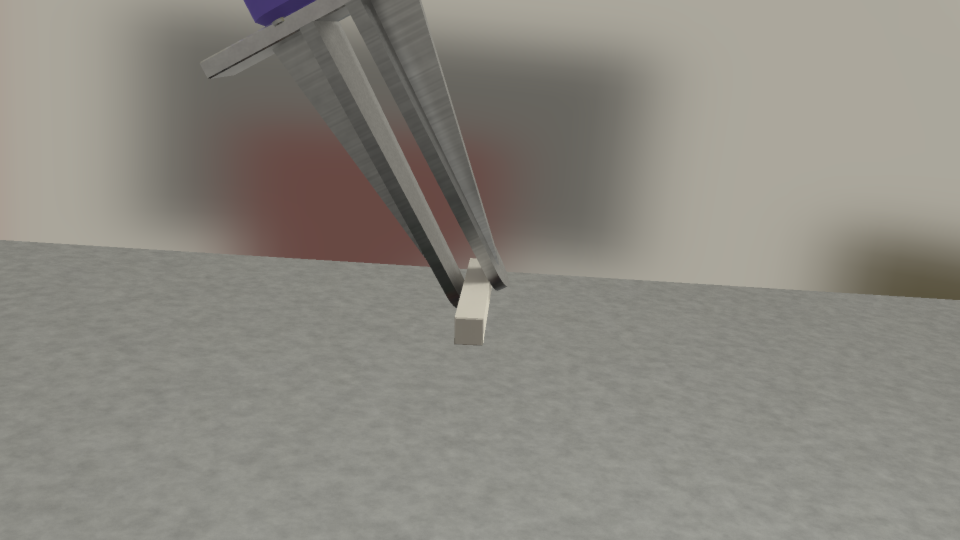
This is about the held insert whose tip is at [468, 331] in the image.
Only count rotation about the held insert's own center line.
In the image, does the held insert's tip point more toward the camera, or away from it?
Toward

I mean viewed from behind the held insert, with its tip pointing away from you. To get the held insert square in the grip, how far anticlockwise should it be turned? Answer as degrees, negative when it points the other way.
-28

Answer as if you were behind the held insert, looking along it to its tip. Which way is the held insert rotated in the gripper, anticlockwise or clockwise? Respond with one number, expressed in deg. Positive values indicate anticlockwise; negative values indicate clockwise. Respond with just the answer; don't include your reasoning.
28
